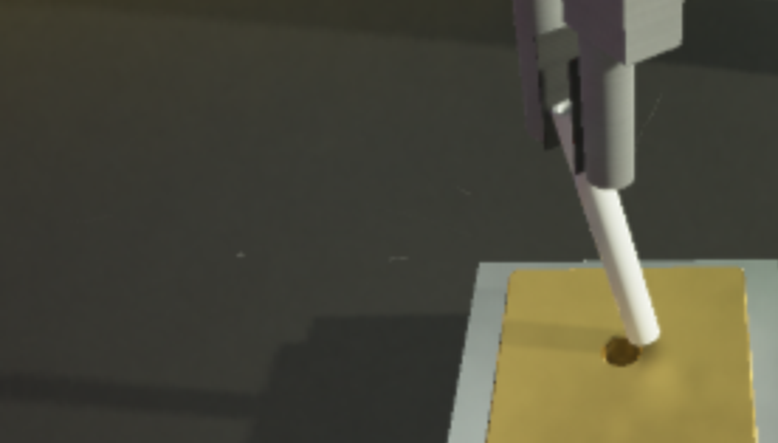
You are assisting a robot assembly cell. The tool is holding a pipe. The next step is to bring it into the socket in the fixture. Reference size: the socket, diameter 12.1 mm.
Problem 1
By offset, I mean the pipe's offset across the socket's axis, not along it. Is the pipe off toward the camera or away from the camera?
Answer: away from the camera
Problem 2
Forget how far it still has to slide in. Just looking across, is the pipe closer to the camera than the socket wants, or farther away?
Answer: farther away
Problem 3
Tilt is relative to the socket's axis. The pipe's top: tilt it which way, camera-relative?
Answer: Toward the camera.
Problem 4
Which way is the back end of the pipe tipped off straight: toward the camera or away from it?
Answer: The back end is tipped away from the camera.
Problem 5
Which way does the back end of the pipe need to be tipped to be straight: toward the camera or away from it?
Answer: The back end needs to be tipped toward the camera.
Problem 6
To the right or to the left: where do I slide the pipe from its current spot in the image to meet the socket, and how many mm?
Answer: To the left, 8 mm
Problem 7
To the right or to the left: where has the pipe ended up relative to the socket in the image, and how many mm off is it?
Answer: To the right, 8 mm
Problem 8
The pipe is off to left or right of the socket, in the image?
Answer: Right
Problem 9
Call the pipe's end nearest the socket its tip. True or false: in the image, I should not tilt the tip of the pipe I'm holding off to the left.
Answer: False
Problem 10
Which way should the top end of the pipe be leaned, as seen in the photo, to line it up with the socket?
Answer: Right
